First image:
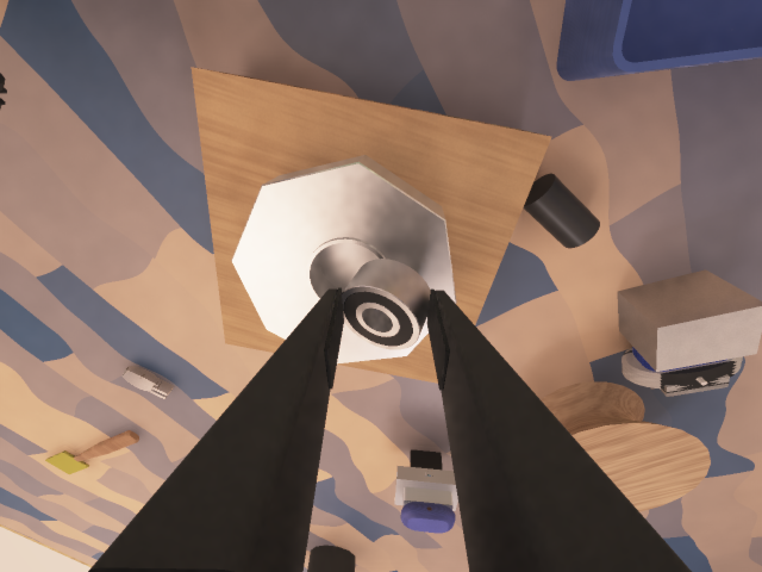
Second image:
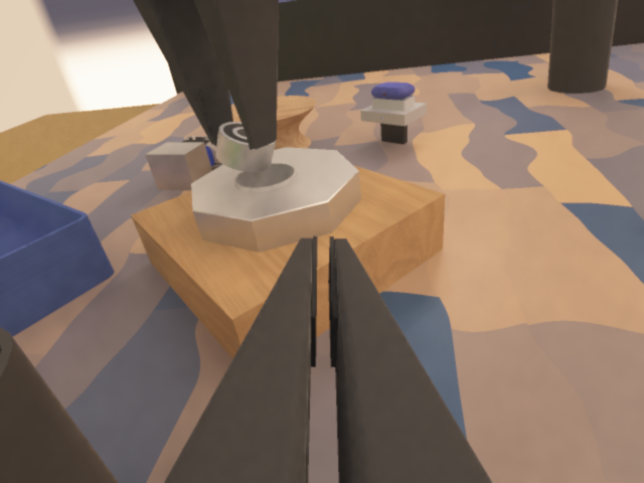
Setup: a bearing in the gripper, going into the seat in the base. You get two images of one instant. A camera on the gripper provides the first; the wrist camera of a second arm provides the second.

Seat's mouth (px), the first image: (348, 279)
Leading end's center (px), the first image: (392, 292)
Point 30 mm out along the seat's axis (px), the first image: (332, 322)
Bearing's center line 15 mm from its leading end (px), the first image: (378, 318)
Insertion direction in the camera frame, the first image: [0.09, -0.50, 0.86]
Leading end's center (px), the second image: (243, 158)
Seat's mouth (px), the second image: (265, 174)
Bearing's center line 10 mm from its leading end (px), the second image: (246, 143)
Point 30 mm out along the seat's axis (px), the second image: (254, 123)
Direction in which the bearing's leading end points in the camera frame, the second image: [-0.24, 0.80, 0.55]
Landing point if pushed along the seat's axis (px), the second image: (246, 168)
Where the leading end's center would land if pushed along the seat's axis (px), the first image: (393, 284)

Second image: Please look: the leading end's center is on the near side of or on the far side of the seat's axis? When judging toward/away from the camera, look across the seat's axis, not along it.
Far side

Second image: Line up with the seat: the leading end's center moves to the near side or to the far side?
Near side

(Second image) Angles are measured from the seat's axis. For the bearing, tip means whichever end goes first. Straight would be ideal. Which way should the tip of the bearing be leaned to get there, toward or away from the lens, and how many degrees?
Toward the lens, 8°

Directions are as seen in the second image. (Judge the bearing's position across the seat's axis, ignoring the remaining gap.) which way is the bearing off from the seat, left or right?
left

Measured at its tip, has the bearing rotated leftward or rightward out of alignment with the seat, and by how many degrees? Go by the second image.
Leftward, 20°

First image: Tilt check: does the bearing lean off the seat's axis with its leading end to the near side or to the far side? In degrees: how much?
Near side, 16 degrees

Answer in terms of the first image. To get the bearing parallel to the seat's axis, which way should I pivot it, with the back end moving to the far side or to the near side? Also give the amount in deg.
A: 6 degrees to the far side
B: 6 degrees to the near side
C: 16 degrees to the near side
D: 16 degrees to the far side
C
